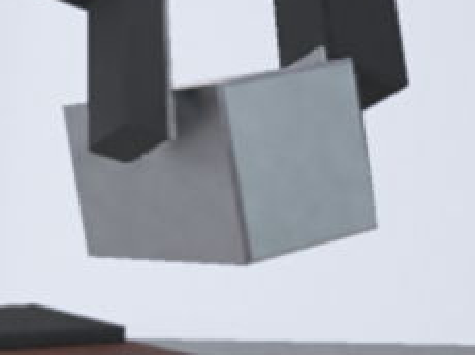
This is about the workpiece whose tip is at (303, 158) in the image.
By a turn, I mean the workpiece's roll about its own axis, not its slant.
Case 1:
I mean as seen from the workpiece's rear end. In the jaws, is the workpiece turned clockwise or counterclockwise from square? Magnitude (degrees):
Clockwise, 25 deg
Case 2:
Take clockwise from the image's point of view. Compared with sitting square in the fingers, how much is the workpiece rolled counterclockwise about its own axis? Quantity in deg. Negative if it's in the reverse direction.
25
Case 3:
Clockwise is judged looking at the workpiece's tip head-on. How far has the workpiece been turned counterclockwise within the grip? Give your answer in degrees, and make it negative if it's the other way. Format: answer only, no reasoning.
25
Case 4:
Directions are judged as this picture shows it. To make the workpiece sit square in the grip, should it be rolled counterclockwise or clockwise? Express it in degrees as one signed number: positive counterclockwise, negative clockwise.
-25
